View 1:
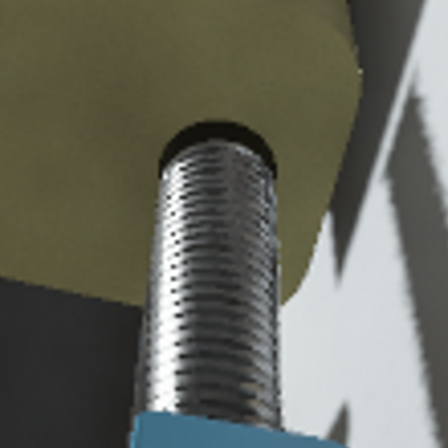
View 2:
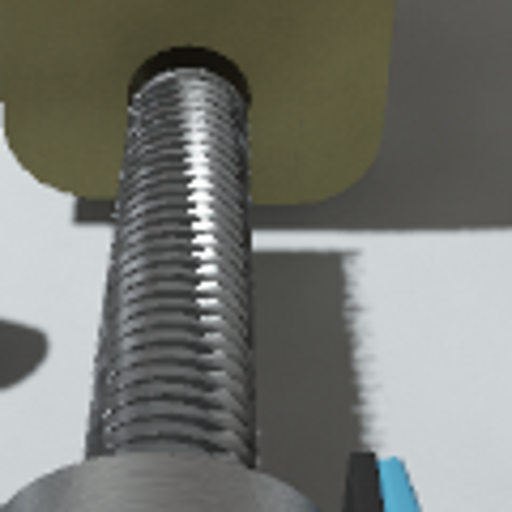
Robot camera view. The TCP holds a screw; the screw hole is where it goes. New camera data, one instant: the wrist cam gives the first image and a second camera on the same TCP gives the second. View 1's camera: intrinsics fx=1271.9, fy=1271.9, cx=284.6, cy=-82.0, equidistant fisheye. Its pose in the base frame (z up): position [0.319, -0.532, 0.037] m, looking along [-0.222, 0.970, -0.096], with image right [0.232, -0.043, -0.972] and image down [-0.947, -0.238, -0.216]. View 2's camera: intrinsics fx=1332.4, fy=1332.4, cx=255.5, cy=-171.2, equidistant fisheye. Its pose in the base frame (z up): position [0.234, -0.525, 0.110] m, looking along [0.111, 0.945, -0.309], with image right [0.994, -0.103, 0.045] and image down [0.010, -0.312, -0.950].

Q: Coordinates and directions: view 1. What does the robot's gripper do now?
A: It's lined up and straight, so slide it straight in.
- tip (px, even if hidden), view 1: (218, 188)
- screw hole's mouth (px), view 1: (217, 171)
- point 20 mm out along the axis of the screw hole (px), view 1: (214, 249)
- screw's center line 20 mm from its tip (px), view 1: (214, 270)
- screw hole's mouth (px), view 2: (189, 100)
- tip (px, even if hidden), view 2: (188, 118)
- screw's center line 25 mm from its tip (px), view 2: (182, 227)
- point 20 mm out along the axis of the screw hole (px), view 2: (185, 181)
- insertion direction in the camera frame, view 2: [-0.02, -0.31, 0.95]
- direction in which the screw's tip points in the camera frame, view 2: [-0.02, -0.31, 0.95]
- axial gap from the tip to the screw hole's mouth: 5 mm
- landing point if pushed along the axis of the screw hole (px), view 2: (189, 101)
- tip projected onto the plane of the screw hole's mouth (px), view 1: (218, 172)
